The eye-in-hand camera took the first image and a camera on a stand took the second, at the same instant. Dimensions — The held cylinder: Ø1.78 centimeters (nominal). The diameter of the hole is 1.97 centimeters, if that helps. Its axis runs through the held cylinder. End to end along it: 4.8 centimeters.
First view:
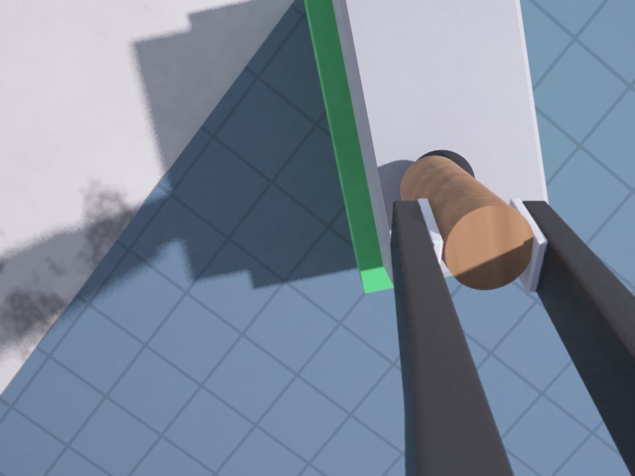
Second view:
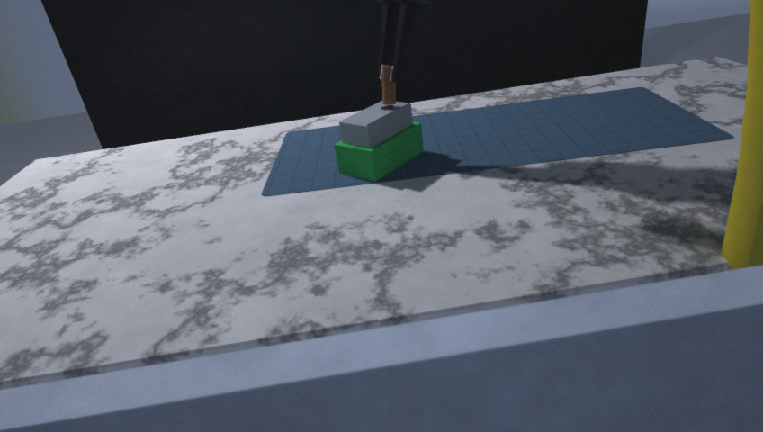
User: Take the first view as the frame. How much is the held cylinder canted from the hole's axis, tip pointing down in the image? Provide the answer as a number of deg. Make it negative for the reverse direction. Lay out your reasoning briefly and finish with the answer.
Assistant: Tip at (432, 187)
30 mm back along its center line: (464, 221)
If it were straight, that would be at (457, 198)
The difference has a component of 23.3 px down in the image
At about 4.46 px/mm, that's 23.3 / 4.46 = 5.2 mm
Its back end leans asin(5.2 / 30) = 10° that way, so its tip points up in the image
Answer: -10
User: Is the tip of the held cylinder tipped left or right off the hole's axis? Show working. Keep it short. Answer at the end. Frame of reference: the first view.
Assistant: Tip at (432, 187)
30 mm back along its center line: (464, 221)
If it were straight, that would be at (457, 198)
The difference has a component of 7.8 px right
At about 4.48 px/mm, that's 7.8 / 4.48 = 1.7 mm
Its back end leans asin(1.7 / 30) = 3° that way, so its tip points left
Answer: Left
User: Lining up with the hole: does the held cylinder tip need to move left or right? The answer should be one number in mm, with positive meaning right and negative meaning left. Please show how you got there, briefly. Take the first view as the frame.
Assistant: Tip at (432, 187), hole at (440, 185)
Gap along the axis ≈ 5.4 mm
Pushed straight in, it lands at (428, 186)
Its miss has a component of 11.8 px left
Scale that way ≈ 3.55 px/mm
Offset = 11.8 / 3.55 = 3.3 mm
Answer: 3.3
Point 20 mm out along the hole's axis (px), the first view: (456, 191)
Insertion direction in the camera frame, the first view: [0.00, -0.17, 0.99]
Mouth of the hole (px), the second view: (387, 107)
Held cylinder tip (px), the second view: (389, 103)
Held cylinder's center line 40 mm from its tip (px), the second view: (388, 72)
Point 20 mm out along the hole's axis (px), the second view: (386, 92)
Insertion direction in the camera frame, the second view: [0.12, 0.87, 0.48]
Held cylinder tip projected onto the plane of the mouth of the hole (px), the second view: (389, 107)
